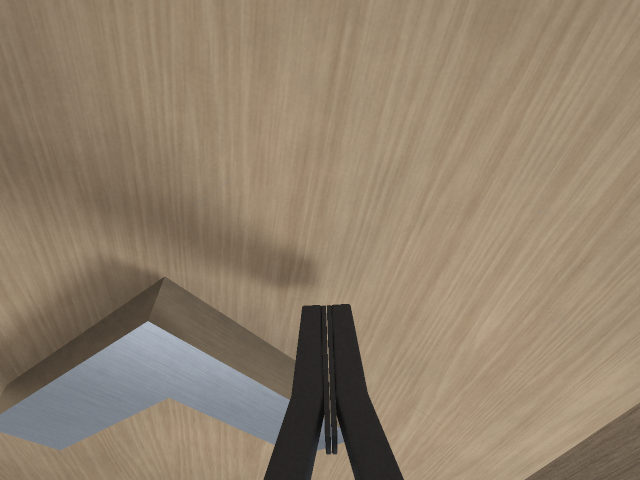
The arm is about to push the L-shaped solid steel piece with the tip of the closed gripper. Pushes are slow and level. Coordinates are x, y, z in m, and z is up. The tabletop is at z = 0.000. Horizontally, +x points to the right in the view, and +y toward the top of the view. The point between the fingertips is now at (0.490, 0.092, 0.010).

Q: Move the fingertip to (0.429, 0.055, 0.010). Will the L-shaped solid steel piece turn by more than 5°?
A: Yes
